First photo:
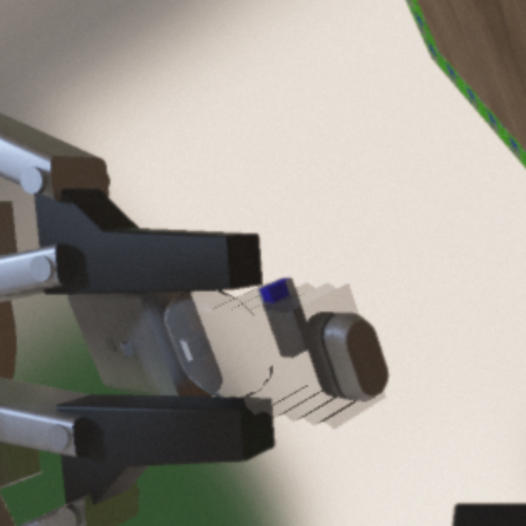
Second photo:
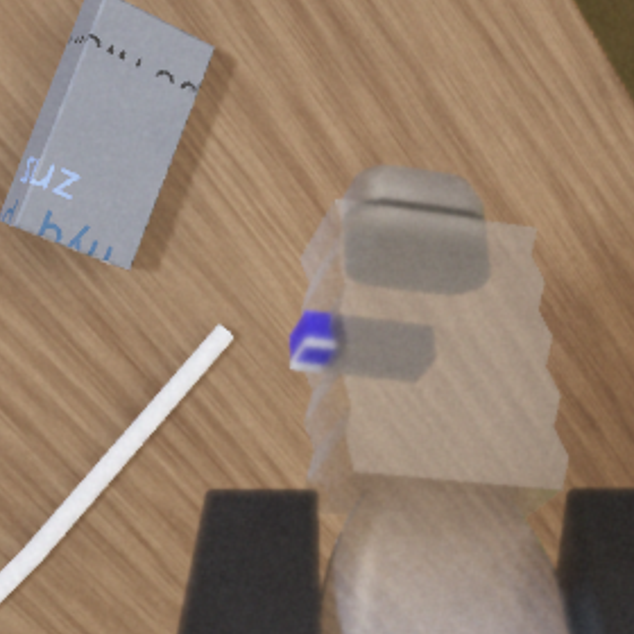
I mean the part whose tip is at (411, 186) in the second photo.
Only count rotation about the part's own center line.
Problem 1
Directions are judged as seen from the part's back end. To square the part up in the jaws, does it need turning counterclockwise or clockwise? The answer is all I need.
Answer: counterclockwise

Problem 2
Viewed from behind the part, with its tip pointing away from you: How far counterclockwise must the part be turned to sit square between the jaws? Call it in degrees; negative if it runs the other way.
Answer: 17

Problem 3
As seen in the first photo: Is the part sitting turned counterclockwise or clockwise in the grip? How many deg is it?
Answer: 17° counterclockwise
